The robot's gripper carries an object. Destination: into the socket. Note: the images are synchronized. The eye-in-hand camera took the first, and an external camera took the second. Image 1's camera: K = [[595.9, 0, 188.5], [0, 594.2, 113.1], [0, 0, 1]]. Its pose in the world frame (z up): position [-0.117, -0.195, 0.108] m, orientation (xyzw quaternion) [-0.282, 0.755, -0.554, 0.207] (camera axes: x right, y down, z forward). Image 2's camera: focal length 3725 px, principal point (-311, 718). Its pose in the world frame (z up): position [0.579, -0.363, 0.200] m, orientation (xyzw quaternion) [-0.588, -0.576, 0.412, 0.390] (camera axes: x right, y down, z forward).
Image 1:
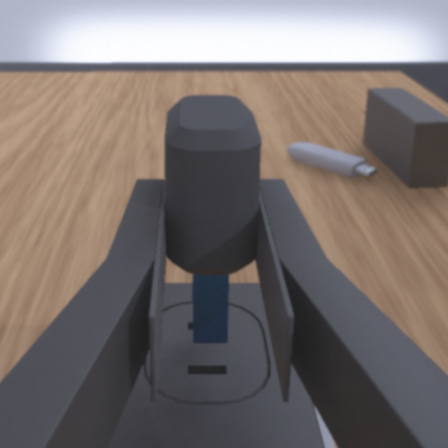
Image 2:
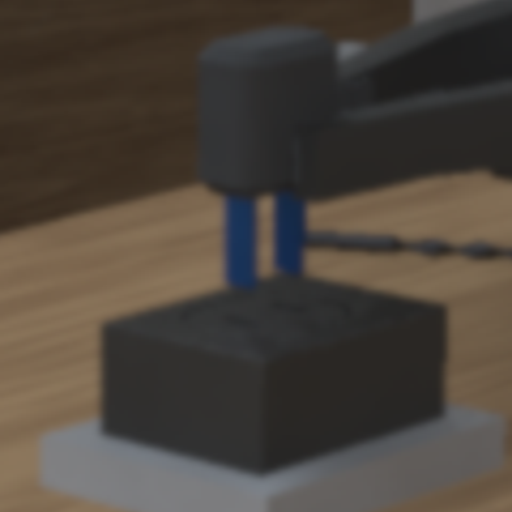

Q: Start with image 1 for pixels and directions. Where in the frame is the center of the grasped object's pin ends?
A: (209, 319)
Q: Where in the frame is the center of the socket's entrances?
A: (206, 346)
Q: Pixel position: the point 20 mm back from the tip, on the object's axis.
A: (210, 227)
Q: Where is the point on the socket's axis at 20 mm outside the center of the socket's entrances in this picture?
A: (207, 256)
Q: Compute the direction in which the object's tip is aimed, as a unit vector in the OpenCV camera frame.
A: [0.00, 0.95, 0.30]
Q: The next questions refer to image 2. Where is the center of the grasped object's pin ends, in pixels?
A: (264, 279)
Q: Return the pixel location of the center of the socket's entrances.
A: (265, 314)
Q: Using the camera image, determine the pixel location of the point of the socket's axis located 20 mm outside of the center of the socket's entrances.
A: (268, 202)
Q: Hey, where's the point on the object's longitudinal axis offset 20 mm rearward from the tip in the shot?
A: (266, 166)
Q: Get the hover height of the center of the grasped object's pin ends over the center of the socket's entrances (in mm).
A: 6.2
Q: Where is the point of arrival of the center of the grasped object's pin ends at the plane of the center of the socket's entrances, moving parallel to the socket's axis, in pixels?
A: (263, 314)
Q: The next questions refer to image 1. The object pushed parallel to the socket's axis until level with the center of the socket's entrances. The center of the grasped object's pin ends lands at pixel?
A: (208, 346)
